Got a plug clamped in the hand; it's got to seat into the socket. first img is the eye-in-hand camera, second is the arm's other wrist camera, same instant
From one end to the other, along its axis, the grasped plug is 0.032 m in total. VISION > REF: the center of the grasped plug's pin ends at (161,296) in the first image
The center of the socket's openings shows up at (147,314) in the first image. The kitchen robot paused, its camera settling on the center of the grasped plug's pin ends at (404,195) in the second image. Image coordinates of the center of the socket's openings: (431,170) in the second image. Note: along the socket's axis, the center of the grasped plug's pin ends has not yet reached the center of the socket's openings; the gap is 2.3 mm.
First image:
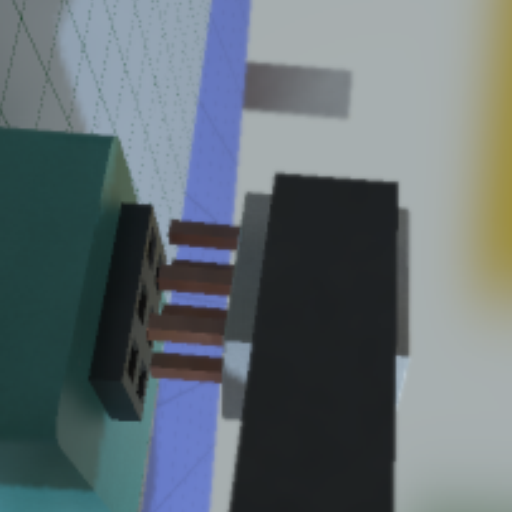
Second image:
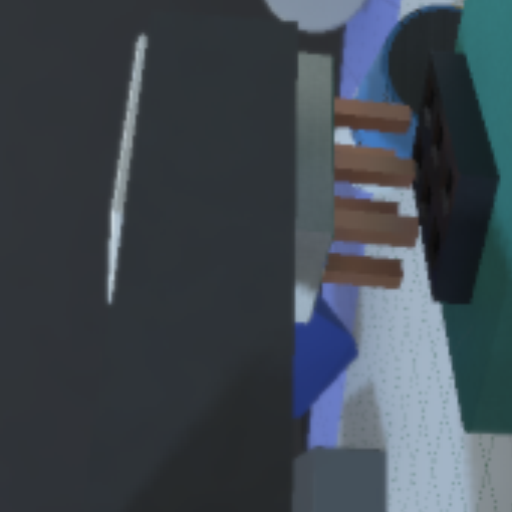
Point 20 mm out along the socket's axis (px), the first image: (295,324)
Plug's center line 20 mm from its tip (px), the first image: (313,310)
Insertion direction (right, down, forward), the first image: [-1.00, -0.07, -0.06]
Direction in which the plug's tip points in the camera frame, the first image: [-0.99, -0.10, -0.10]
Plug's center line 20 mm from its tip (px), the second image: (229,178)
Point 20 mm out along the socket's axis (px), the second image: (251,157)
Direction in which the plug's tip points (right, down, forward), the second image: [0.99, 0.11, 0.09]
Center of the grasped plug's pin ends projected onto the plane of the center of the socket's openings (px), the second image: (424,197)
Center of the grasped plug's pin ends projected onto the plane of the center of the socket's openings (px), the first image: (143,295)
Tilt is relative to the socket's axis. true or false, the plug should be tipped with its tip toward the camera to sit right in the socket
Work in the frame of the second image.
true
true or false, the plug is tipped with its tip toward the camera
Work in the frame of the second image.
false
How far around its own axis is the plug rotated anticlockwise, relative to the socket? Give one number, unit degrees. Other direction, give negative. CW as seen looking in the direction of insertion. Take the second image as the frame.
-15
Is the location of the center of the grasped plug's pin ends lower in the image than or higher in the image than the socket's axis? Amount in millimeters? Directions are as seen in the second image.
3.1 mm lower
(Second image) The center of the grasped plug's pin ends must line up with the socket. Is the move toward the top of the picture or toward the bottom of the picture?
Up
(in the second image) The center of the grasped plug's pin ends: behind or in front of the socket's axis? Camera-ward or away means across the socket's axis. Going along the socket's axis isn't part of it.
Behind
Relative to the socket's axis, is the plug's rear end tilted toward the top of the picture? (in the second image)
Yes
